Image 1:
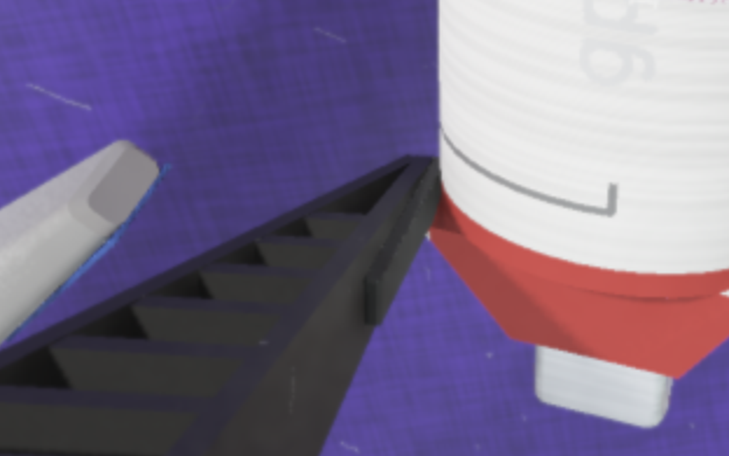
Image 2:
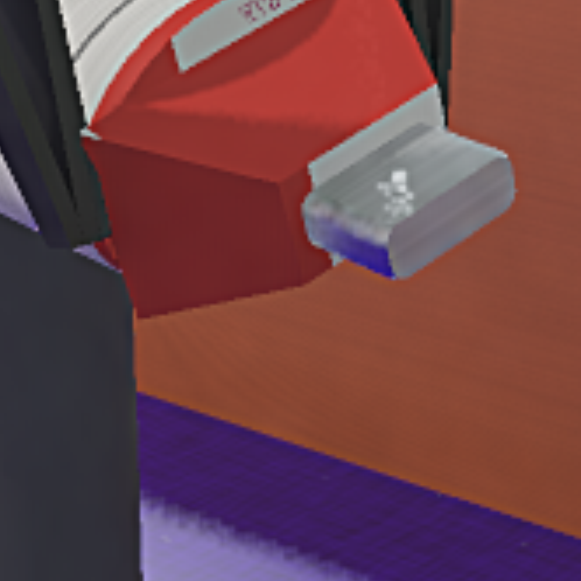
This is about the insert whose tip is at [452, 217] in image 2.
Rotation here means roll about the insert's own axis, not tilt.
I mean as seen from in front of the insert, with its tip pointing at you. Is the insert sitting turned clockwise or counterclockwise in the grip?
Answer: counterclockwise
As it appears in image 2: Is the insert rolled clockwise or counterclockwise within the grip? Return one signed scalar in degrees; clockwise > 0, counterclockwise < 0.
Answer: -14
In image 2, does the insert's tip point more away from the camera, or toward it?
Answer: toward
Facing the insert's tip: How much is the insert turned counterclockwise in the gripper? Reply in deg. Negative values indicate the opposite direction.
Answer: 14
